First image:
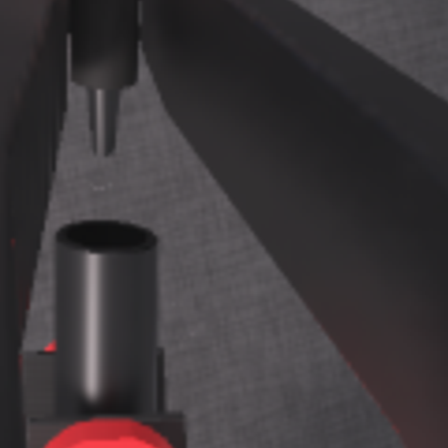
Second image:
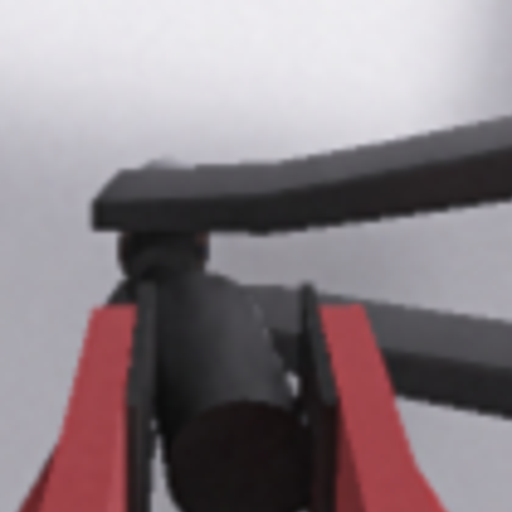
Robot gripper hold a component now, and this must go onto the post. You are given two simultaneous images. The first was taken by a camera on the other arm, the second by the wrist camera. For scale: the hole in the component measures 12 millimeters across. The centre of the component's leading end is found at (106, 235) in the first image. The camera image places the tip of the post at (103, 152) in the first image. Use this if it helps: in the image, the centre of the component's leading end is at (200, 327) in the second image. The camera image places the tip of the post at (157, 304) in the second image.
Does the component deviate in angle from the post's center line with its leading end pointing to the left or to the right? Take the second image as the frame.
left

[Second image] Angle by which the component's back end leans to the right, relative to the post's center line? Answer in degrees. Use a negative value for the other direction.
5

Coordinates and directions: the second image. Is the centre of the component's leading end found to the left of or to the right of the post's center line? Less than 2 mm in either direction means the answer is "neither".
right

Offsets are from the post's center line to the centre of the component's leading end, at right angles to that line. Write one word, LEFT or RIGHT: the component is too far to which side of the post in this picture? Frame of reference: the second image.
RIGHT

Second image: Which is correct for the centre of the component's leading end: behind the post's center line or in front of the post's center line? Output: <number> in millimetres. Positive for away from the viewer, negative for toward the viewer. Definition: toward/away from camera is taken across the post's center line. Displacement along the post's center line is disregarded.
-0.4

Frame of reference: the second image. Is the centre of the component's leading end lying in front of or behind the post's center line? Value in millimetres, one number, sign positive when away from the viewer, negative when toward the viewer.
-0.4

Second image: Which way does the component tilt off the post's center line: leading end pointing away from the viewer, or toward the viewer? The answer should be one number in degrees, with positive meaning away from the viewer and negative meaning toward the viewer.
1
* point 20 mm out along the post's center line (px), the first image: (102, 281)
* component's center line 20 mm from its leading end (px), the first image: (105, 373)
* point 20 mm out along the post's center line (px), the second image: (152, 351)
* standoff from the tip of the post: 10.4 mm
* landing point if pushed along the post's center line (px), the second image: (200, 304)
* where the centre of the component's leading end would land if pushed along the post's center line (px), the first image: (106, 165)

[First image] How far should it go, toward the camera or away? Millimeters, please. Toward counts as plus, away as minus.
-5.6 mm

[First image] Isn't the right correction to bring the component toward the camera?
No
